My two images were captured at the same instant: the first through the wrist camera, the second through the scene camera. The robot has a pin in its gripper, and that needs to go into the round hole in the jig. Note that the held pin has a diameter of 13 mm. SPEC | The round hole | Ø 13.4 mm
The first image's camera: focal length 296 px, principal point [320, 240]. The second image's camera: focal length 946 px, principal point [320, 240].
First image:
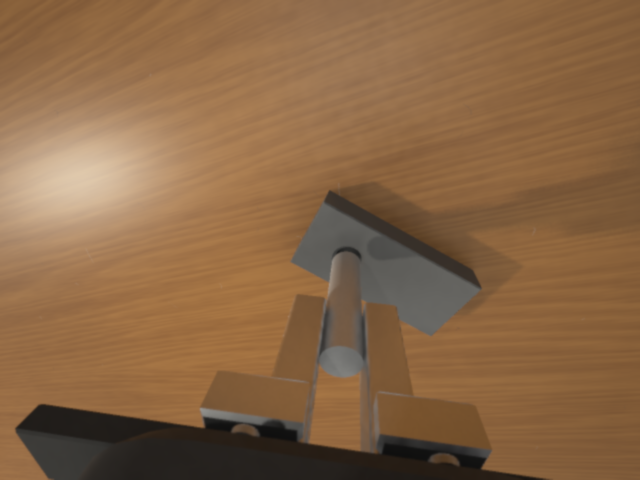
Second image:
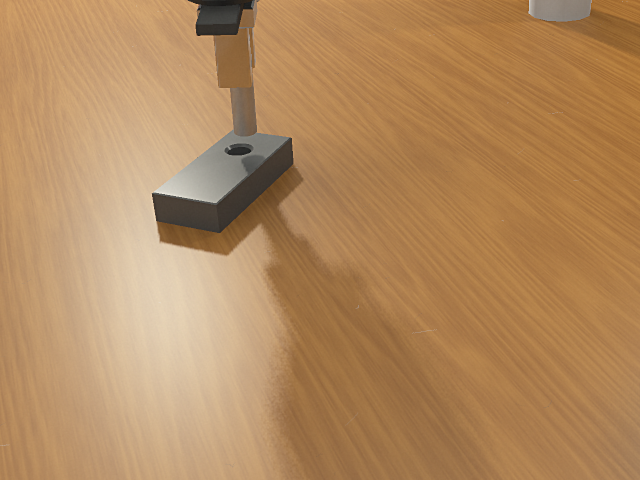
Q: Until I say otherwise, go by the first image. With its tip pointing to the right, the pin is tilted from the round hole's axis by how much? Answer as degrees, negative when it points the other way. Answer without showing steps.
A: -4

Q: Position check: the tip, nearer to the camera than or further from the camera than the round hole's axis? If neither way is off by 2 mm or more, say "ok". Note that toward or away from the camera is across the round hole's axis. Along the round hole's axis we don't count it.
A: Nearer

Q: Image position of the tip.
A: [346, 264]

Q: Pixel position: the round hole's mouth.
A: [348, 260]

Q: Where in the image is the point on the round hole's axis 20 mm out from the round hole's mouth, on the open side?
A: [343, 284]

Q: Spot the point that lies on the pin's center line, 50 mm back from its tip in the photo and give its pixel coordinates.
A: [341, 349]

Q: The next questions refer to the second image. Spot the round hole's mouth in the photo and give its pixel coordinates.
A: [239, 149]

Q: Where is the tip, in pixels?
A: [245, 131]

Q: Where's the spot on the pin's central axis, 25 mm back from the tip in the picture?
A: [242, 90]

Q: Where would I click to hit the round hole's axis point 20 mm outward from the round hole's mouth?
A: [235, 116]

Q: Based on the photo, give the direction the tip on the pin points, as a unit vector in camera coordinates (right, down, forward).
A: [0.03, 0.83, 0.56]

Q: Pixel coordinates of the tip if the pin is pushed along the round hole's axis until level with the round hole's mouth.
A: [247, 148]

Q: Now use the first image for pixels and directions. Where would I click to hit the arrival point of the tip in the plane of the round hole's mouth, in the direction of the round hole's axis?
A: [348, 252]
